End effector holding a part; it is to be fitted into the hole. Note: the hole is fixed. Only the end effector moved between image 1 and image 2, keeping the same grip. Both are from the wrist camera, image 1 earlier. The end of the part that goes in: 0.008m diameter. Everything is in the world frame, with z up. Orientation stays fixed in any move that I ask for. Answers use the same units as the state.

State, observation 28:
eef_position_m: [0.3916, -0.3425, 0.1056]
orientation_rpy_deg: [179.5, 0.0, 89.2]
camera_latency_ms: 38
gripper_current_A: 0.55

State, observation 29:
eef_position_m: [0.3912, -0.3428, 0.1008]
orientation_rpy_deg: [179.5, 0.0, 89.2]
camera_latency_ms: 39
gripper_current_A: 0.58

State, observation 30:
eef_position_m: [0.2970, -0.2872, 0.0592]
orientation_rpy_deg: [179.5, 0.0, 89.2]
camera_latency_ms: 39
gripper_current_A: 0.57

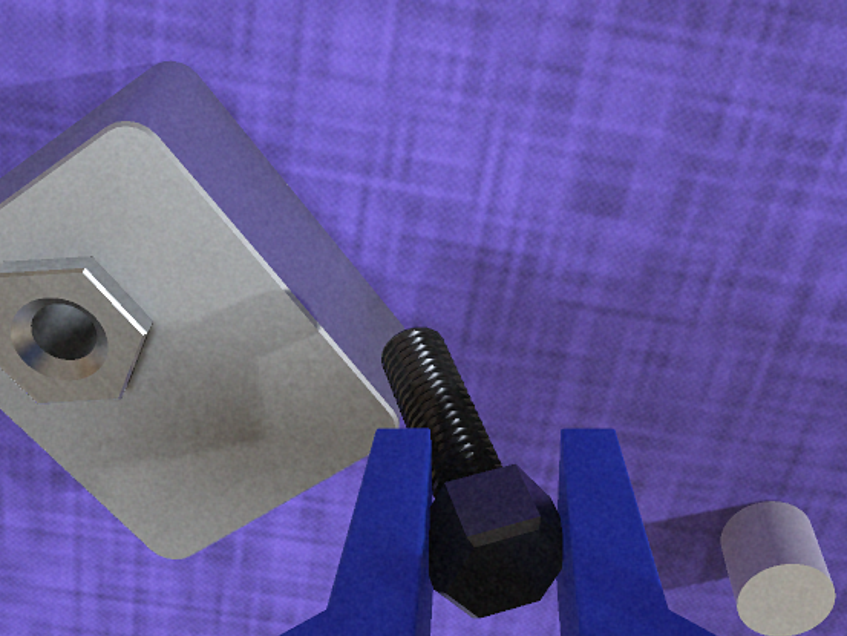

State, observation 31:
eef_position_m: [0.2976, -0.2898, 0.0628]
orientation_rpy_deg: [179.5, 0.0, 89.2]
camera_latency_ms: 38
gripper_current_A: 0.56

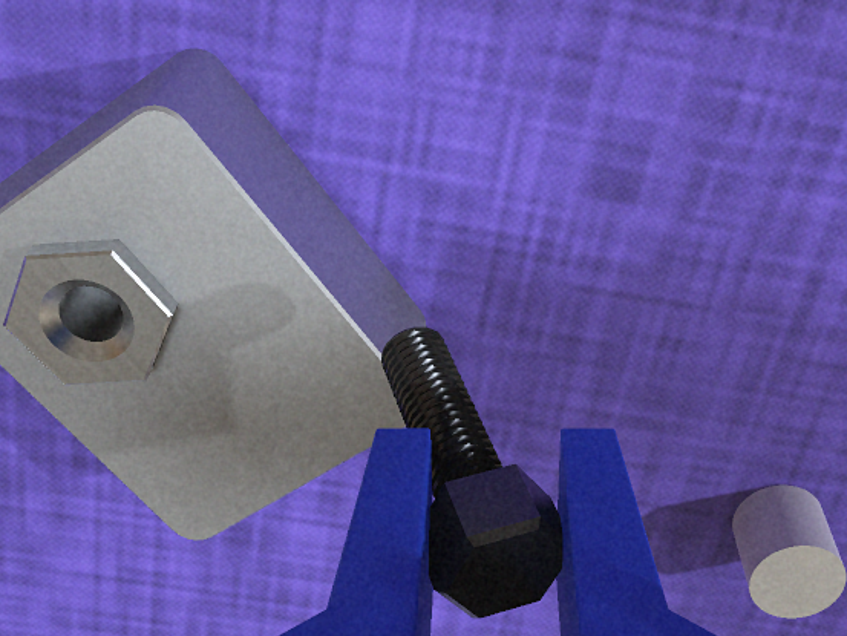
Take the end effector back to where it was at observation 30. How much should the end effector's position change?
[-0.0006, 0.0026, -0.0036]
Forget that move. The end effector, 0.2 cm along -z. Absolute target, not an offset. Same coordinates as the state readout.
[0.2976, -0.2898, 0.0608]
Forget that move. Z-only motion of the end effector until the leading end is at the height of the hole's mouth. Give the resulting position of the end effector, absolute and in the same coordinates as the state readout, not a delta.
[0.2976, -0.2898, 0.0483]
